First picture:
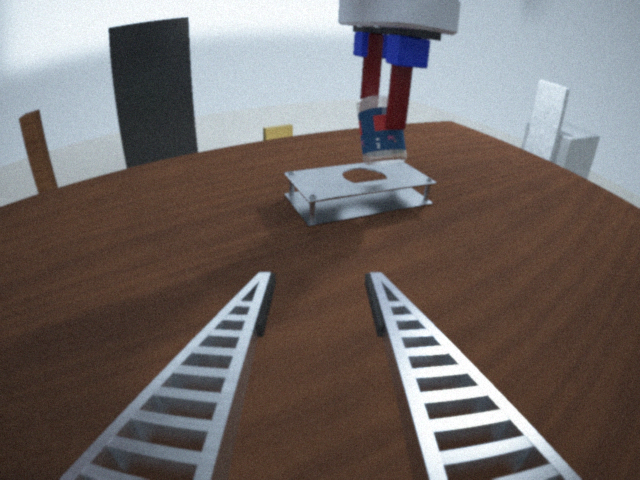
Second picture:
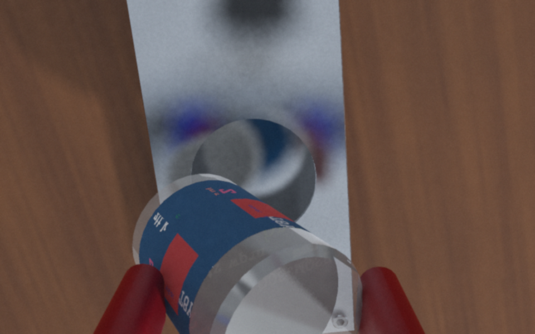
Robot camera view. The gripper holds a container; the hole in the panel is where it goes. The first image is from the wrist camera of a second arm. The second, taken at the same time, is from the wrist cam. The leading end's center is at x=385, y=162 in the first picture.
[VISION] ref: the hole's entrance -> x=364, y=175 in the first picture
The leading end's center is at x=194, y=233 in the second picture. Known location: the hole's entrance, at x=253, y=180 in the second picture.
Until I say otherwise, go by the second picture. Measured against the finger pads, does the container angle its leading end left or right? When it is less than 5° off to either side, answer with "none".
Left
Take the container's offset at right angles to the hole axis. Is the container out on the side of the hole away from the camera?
Yes
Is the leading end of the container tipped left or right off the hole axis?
Left
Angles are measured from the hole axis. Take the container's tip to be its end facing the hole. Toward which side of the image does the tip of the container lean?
Left
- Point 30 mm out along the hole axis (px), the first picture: x=367, y=145
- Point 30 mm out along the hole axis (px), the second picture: x=253, y=215
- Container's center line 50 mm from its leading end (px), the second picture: x=280, y=317
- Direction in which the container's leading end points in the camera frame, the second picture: [-0.49, -0.26, 0.83]
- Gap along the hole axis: 19.5 mm
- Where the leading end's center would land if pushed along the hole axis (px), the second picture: x=201, y=209
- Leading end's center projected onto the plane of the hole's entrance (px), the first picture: x=382, y=182
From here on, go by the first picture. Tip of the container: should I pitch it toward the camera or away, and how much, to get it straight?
Away, 25°
